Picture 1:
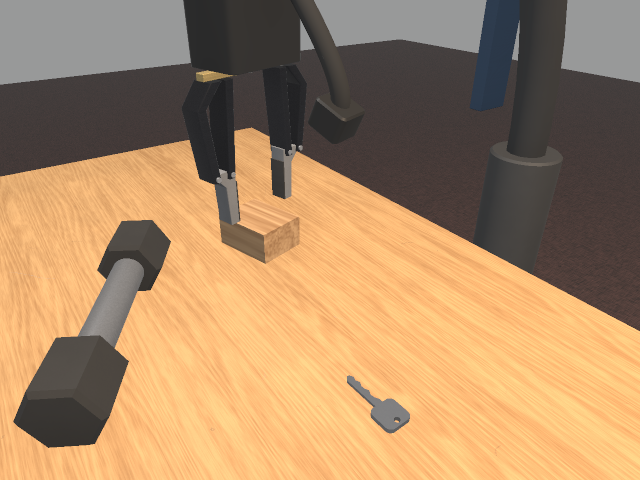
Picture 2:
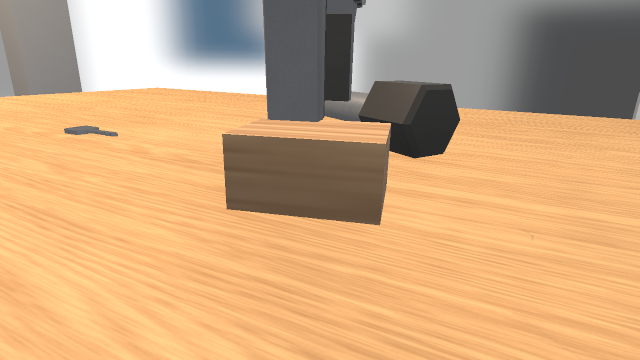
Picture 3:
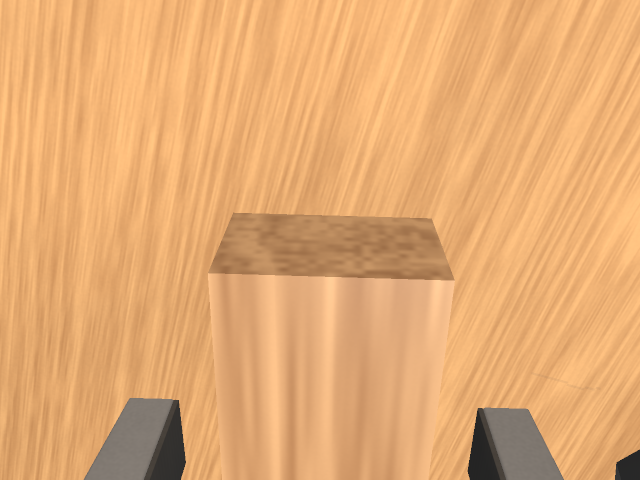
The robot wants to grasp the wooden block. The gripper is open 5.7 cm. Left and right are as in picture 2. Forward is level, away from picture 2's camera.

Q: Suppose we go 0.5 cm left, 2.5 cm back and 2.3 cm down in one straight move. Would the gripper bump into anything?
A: Yes
